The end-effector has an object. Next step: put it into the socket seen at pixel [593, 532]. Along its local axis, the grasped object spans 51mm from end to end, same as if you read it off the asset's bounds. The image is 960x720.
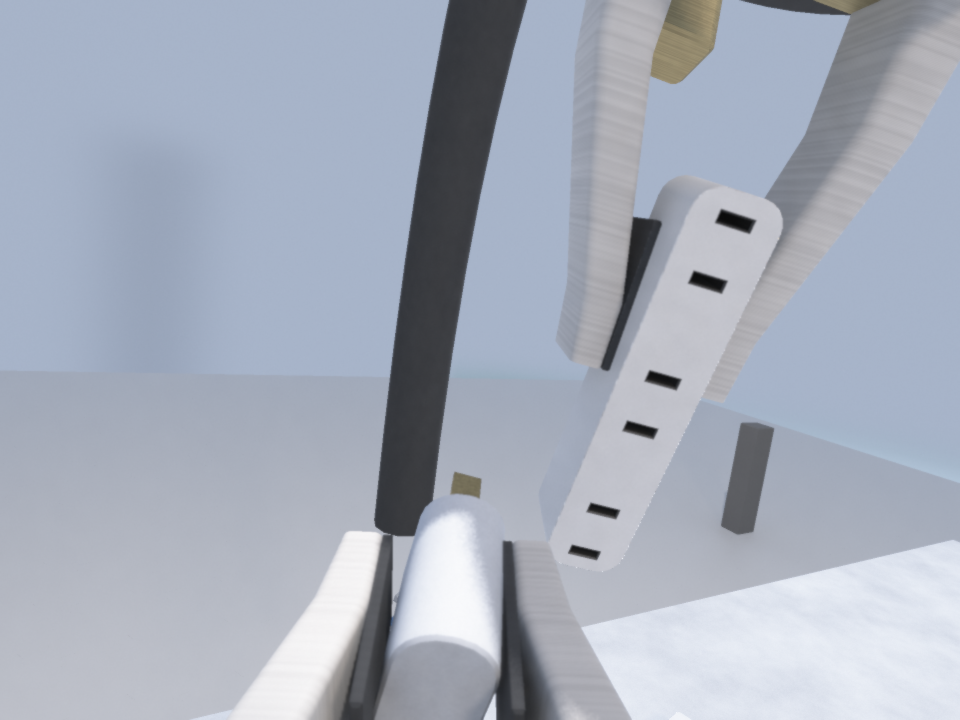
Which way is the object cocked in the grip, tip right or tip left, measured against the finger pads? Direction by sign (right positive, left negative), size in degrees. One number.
4

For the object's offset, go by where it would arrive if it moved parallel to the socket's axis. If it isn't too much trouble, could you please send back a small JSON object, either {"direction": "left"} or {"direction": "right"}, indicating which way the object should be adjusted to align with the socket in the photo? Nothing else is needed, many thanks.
{"direction": "right"}

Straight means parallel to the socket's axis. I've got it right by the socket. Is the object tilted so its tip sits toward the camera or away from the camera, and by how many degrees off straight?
Tip toward the camera, 2°

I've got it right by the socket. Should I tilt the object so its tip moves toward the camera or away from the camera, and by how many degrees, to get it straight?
Tip away from the camera, 2°

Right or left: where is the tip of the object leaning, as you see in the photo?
right

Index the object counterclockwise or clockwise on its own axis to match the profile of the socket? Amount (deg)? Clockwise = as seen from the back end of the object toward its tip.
Clockwise, 1°

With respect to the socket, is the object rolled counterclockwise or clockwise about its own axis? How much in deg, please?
Counterclockwise, 1°

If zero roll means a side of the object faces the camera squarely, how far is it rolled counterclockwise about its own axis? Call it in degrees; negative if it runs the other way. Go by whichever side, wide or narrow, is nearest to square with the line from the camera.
-9

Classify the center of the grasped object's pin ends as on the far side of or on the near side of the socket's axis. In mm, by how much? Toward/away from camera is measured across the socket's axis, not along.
Near side, 16.2 mm

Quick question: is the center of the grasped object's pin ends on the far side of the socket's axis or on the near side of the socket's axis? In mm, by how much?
Near side, 16.2 mm

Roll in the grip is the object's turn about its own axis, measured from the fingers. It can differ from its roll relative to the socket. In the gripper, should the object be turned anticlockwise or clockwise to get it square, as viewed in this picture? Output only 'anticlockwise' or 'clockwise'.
anticlockwise
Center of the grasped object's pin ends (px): [460, 498]
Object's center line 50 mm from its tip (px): [432, 700]
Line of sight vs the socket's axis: 40°
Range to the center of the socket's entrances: 15.6 cm
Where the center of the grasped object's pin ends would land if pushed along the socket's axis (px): [460, 493]
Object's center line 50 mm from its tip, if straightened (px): [456, 690]
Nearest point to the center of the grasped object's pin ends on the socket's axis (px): [595, 537]
